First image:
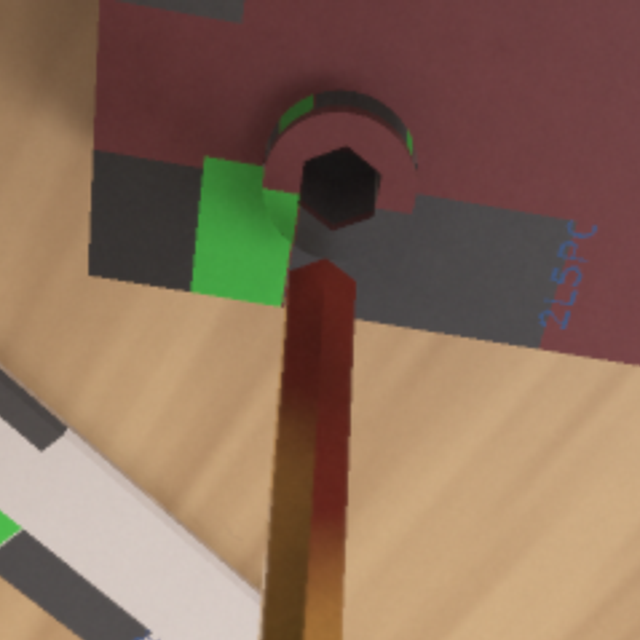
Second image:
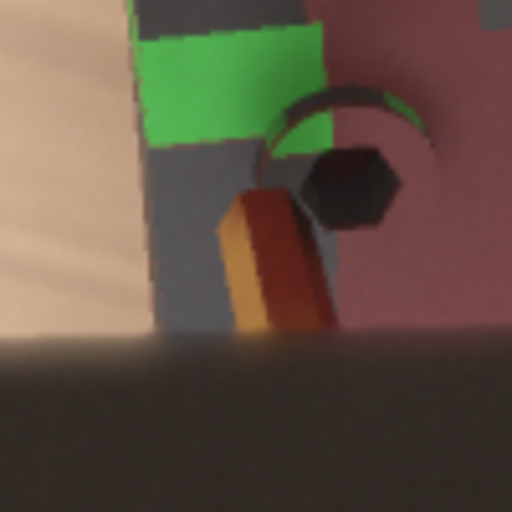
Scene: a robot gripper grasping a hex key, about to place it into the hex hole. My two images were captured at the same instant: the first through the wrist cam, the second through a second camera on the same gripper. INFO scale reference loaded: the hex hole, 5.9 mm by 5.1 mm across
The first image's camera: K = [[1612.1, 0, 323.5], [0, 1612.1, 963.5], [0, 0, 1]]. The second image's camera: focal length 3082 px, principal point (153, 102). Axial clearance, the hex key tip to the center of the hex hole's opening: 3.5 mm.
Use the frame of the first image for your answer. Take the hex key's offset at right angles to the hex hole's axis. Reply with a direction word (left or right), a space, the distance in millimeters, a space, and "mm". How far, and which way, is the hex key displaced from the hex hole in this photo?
left 1 mm
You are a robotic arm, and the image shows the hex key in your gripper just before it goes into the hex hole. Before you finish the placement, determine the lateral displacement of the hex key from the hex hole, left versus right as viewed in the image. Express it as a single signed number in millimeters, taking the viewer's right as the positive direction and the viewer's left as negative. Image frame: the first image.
-1 mm
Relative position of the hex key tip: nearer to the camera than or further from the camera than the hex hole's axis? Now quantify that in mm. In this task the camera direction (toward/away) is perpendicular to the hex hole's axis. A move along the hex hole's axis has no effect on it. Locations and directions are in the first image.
Further, 5 mm
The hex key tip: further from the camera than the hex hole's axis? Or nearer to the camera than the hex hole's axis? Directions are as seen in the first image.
Further
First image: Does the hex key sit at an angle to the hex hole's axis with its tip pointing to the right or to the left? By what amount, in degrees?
0°
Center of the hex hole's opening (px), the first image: (339, 189)
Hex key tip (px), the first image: (320, 290)
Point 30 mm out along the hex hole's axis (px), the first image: (323, 488)
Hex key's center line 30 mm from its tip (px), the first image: (301, 601)
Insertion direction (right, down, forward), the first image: [0.03, -0.82, 0.57]
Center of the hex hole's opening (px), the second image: (350, 188)
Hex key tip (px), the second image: (264, 222)
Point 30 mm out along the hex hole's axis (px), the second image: (436, 484)
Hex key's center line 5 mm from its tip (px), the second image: (274, 267)
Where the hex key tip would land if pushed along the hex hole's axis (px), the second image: (257, 192)
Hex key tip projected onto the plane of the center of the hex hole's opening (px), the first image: (322, 260)
